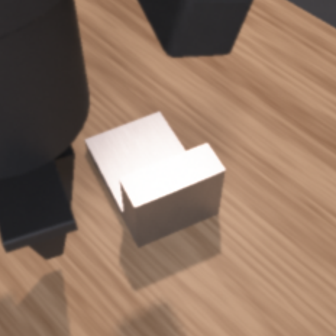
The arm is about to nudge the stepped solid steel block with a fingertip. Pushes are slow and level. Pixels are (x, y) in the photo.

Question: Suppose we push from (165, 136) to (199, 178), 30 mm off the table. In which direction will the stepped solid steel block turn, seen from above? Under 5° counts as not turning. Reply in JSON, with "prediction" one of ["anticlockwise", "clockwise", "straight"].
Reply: {"prediction": "clockwise"}
